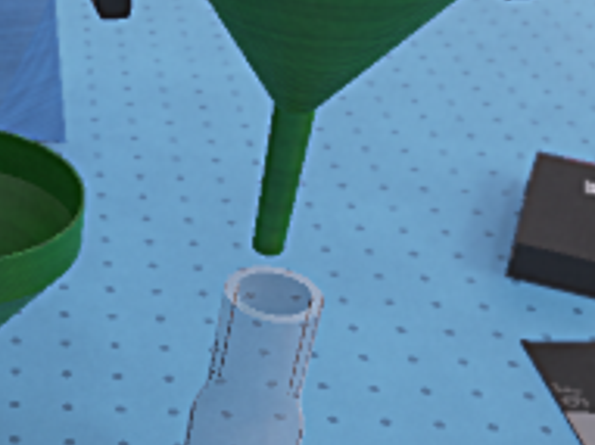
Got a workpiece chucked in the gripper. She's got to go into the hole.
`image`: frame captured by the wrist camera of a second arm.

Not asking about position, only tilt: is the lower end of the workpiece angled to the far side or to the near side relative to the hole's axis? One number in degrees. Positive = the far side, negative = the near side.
2.6
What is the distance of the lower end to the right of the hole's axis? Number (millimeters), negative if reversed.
-2.5
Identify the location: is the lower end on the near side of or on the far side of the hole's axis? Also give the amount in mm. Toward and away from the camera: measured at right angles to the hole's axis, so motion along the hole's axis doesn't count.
far side, 5.0 mm
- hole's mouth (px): (273, 293)
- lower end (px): (267, 247)
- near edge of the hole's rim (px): (269, 314)
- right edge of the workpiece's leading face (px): (283, 250)
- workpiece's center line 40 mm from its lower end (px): (311, 19)
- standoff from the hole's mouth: 5.4 mm
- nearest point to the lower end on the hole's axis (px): (279, 266)
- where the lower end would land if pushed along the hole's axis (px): (262, 274)
